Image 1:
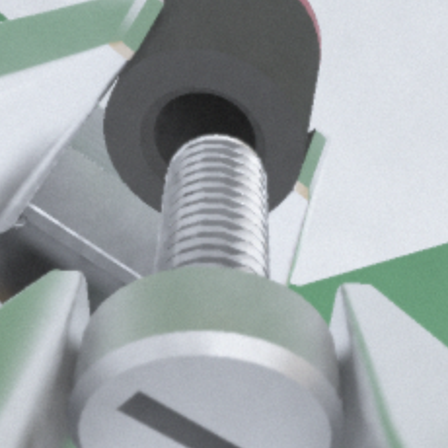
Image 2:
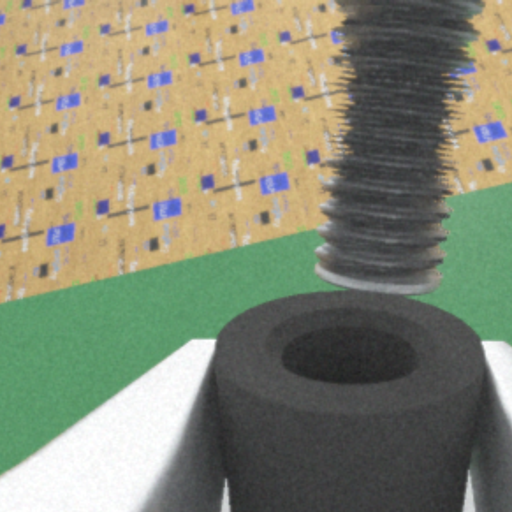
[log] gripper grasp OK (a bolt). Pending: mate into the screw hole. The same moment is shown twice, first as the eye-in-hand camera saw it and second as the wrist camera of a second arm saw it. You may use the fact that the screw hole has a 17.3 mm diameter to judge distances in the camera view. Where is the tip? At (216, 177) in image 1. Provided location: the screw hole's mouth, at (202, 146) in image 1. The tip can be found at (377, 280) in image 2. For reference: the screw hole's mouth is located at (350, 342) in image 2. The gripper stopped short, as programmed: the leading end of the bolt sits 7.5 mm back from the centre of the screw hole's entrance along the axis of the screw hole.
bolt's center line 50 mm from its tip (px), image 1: (205, 423)
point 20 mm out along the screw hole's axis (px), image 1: (177, 224)
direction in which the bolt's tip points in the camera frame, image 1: [0.02, -0.72, 0.70]
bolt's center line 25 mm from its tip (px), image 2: (404, 47)
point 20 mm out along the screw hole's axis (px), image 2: (354, 176)
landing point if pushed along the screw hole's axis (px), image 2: (374, 335)
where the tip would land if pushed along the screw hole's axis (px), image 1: (224, 150)
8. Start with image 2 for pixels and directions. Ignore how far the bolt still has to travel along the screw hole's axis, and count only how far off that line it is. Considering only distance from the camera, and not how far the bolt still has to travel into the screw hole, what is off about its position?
It is too far from the camera
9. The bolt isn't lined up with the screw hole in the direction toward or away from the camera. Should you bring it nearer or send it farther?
Nearer
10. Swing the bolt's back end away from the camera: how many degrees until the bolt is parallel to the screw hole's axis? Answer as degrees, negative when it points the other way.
-9
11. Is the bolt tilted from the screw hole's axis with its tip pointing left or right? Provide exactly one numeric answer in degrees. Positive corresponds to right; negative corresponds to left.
-4
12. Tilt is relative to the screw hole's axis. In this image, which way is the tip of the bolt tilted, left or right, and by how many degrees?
Left, 4 degrees
